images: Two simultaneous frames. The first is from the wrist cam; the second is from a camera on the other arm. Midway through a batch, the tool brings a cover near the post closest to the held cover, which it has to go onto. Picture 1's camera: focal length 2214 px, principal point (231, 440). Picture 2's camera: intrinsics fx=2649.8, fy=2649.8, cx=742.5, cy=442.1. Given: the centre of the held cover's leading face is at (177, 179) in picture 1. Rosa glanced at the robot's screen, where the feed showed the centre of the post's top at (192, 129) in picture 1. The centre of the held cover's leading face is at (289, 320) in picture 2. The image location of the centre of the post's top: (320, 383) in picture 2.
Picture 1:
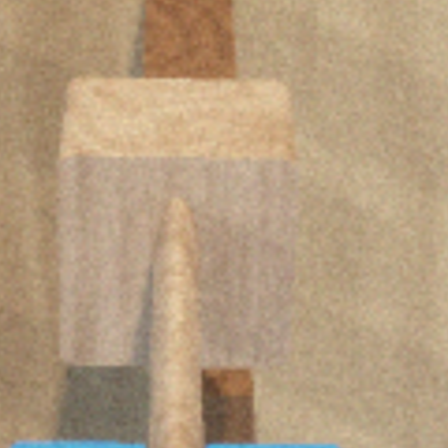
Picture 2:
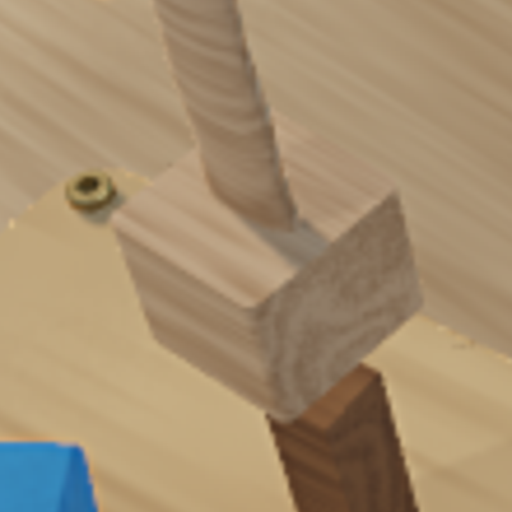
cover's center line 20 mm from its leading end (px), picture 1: (176, 304)
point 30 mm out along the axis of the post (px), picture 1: (195, 308)
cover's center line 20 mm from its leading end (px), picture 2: (236, 147)
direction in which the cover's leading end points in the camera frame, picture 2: [0.07, 0.64, 0.77]
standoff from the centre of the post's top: 9 mm
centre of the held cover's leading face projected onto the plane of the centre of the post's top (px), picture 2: (310, 392)
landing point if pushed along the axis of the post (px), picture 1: (177, 130)

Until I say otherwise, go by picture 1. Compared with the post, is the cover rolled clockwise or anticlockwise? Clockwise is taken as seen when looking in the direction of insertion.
clockwise

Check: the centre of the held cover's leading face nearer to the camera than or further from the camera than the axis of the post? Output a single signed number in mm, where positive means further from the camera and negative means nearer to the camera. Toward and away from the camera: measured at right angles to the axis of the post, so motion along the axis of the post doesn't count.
0
